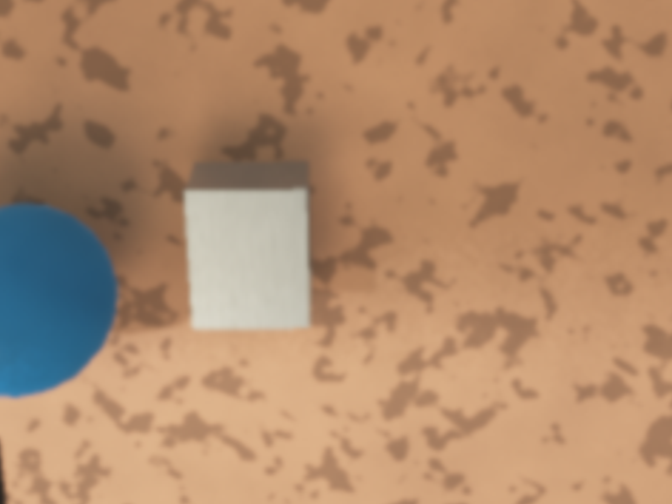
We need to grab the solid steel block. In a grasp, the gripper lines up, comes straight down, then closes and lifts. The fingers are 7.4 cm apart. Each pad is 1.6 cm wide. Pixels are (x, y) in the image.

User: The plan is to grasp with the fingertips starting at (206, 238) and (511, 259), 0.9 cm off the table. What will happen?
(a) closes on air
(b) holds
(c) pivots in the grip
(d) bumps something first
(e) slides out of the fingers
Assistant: d
